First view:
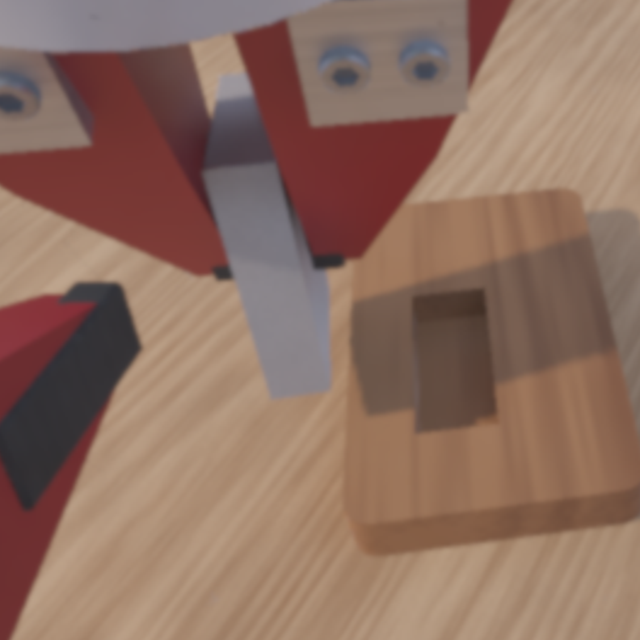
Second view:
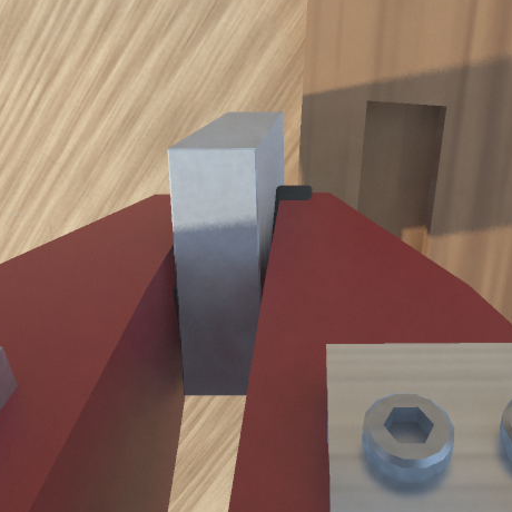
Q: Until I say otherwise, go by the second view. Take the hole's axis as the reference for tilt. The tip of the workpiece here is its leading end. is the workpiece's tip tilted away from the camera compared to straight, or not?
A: yes
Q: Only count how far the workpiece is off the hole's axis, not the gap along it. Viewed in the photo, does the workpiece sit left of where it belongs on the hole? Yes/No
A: Yes
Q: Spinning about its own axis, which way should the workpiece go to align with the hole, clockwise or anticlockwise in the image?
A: It should go clockwise.
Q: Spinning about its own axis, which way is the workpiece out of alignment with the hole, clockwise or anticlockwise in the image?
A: It's out anticlockwise.
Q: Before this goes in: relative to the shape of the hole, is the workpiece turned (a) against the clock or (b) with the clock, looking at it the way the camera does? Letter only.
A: a
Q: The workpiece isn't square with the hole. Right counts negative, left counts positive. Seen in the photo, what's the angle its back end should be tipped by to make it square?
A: 2°
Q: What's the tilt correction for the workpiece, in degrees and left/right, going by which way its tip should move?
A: 2° right
